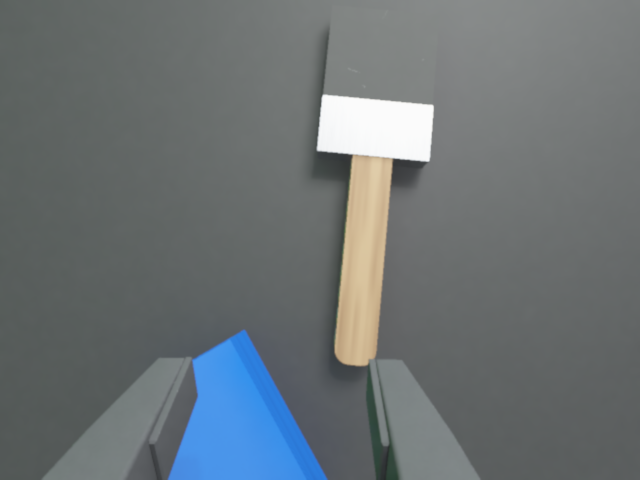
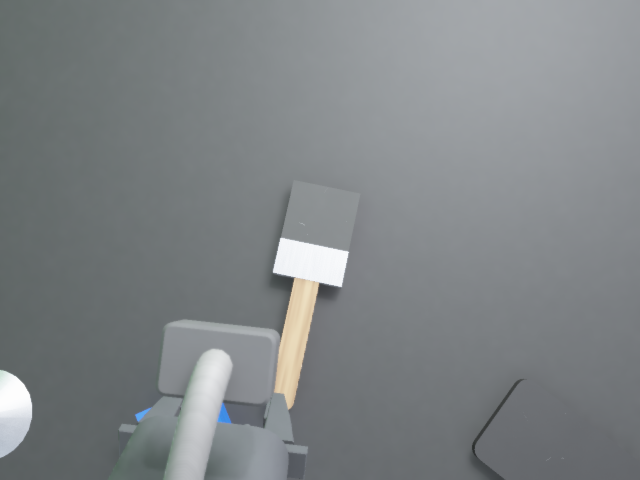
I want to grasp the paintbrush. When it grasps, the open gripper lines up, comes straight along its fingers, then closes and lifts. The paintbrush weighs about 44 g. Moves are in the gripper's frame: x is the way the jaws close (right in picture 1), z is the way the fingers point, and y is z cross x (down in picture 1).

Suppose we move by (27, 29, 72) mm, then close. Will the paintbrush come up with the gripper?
Yes.
